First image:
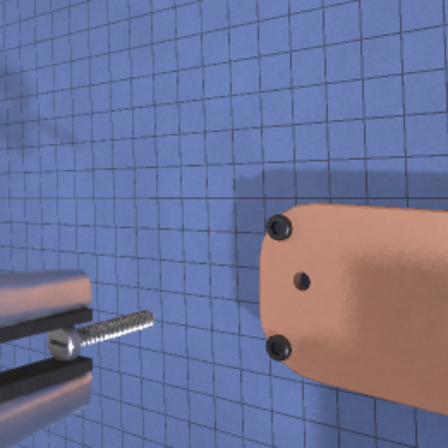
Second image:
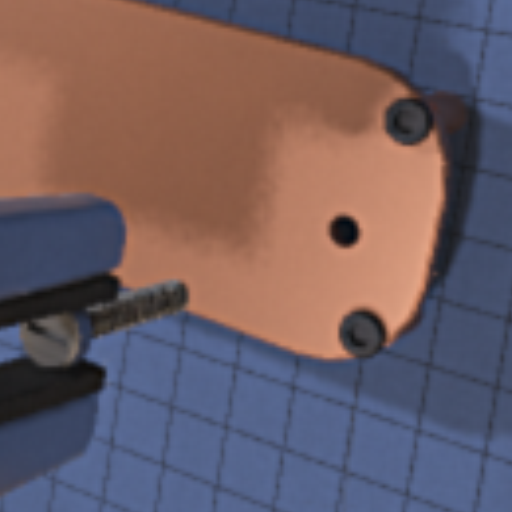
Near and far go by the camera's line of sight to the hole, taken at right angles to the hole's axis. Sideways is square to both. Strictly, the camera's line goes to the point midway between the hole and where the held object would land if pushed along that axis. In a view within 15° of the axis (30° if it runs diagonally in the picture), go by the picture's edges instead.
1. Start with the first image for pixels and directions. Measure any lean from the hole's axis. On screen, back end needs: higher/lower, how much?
Higher, 2.2°
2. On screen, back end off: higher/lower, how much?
Lower, 2.2°
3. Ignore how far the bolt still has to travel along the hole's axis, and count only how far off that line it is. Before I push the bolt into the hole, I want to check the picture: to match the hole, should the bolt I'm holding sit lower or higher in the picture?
higher
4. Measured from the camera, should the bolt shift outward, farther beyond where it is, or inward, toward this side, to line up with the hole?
Inward
